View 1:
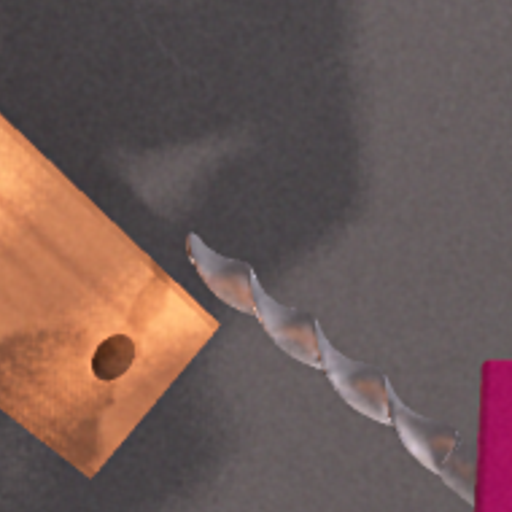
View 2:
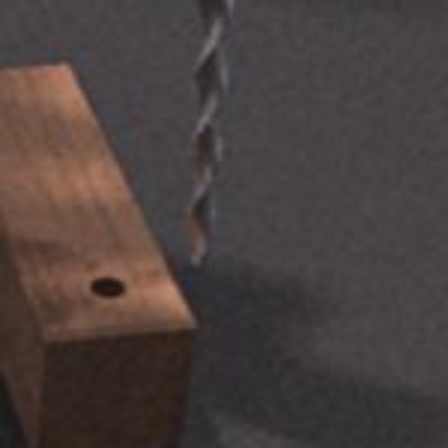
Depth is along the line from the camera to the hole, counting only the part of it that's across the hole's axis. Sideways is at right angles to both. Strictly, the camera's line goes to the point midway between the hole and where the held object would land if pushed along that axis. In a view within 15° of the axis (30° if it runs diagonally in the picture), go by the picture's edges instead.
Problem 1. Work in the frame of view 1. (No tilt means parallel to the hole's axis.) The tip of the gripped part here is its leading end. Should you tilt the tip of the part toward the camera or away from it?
toward
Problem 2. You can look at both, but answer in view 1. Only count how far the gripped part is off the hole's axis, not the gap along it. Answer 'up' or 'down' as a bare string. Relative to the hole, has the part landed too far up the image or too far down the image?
up
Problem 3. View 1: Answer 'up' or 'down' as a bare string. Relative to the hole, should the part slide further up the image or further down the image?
down
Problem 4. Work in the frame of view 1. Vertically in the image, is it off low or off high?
High
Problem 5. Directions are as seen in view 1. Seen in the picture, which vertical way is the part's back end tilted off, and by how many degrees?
Down, 3°
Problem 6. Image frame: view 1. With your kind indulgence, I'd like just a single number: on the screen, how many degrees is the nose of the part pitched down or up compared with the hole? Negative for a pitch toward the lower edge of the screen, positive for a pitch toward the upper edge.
+3°
